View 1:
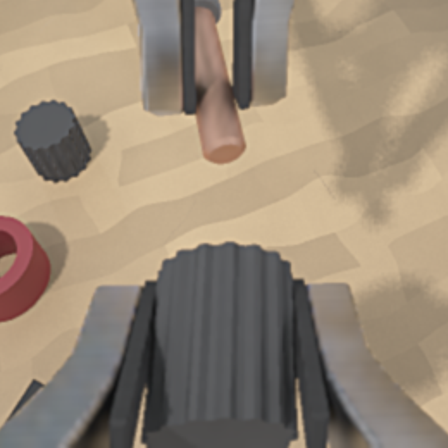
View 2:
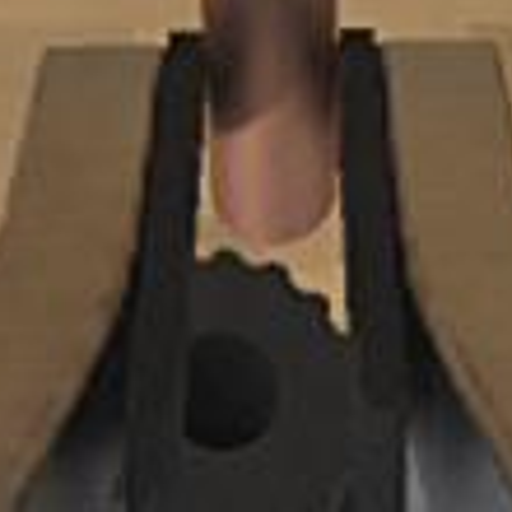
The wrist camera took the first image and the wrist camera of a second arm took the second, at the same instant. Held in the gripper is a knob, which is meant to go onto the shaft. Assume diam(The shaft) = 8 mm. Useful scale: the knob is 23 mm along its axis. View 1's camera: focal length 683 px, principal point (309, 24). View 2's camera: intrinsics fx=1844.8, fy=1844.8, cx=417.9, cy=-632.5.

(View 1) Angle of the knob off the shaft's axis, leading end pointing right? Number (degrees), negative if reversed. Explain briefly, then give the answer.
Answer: Leading end at (225, 272)
20 mm back along its center line: (221, 413)
If it were straight, that would be at (252, 408)
The difference has a component of 31.6 px left
At about 7.43 px/mm, that's 31.6 / 7.43 = 4.3 mm
Its back end leans asin(4.3 / 20) = 12° that way, so its leading end points right
=> 12

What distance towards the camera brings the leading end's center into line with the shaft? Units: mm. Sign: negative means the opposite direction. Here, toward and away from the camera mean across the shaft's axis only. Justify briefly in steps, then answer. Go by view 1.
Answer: View 1: leading end at (225, 272), shaft at (225, 154)
View 2: leading end at (221, 389), shaft at (274, 196)
Let g be the gap along the axis, d the offset away from view 1's camera, and s the offset to the right in view 1
s ≈ -4.0 mm
In view 1 it looks 18.0 mm out along the axis: 0.84 g + 0.54 d + 0.01 s = 18.0
In view 2 it looks 12.0 mm out along the axis: 0.57 g - 0.8 d + 0.17 s = 12.0
Solving: g = 21.7 mm, d = -0.4 mm
=> -0.4

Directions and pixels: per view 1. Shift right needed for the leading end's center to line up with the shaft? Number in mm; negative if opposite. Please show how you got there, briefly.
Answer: Leading end at (225, 272), shaft at (225, 154)
Gap along the axis ≈ 21.7 mm
Pushed straight on, it lands at (203, 158)
Its miss has a component of 22.6 px left
Scale that way ≈ 5.65 px/mm
Offset = 22.6 / 5.65 = 4.0 mm
=> 4.0

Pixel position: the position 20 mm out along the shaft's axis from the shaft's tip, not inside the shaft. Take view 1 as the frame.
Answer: (248, 257)

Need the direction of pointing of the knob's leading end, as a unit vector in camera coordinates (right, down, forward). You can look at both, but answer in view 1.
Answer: [-0.06, -0.71, 0.70]

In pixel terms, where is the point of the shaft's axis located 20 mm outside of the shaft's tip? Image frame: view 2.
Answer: (279, 377)

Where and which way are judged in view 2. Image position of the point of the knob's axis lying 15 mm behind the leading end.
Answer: (183, 502)

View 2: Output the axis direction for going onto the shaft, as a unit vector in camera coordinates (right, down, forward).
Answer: [0.02, -0.86, -0.52]

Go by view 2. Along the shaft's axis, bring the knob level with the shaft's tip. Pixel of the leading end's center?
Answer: (210, 194)

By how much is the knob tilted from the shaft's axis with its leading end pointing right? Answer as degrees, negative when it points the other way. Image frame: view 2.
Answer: 12

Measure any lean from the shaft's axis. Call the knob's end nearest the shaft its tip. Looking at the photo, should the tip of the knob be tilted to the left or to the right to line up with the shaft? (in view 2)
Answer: To the left.
